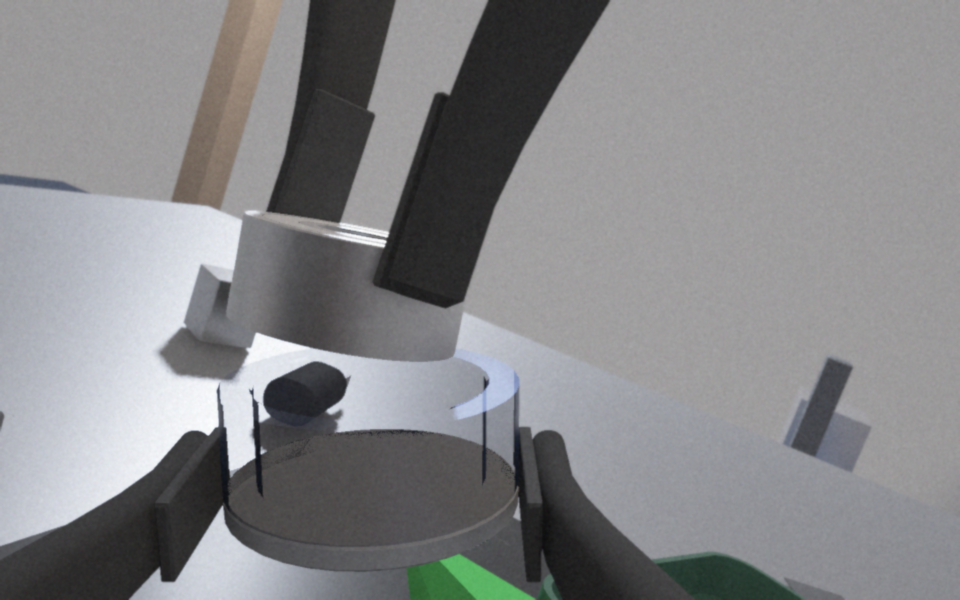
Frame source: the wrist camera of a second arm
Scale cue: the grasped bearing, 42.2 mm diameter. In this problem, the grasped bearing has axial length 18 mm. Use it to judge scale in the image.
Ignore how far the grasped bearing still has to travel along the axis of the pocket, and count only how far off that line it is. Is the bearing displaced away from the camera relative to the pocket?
Yes

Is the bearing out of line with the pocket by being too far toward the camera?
No

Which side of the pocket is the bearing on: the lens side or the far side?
the far side

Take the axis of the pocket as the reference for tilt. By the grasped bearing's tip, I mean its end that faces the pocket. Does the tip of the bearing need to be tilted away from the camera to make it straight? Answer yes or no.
yes

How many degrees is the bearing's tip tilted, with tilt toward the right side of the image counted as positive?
-12°

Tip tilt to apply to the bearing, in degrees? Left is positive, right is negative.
-12°

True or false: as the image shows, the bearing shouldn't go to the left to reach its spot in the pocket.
True

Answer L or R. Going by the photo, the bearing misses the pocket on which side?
L
